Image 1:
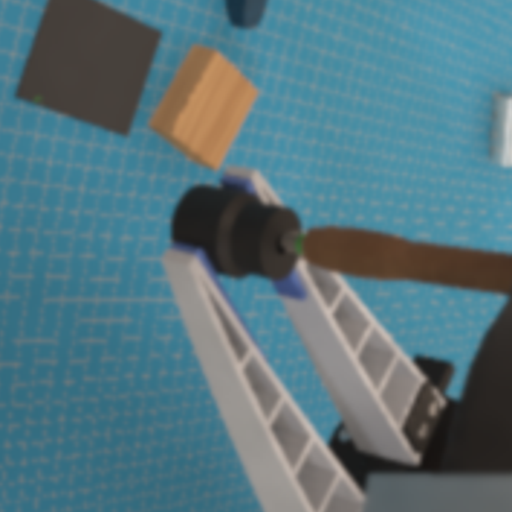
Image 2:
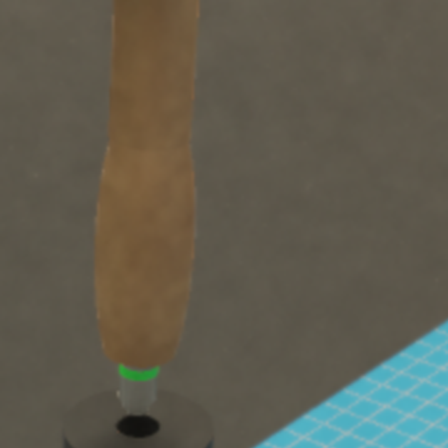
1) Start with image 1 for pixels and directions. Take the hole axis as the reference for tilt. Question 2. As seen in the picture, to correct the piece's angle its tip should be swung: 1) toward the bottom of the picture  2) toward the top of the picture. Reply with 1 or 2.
2
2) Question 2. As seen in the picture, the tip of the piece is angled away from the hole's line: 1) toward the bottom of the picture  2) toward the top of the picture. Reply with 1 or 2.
1
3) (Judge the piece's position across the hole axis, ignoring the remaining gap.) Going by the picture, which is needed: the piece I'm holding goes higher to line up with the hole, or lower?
lower
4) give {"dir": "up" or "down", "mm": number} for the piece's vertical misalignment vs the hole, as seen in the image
{"dir": "up", "mm": 1}
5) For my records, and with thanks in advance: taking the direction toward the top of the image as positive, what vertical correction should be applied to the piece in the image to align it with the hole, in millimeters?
-1 mm
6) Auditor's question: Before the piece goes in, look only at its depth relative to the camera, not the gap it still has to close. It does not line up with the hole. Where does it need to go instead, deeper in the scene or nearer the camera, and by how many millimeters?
Deeper in the scene, 1 mm
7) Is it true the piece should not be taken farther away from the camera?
No
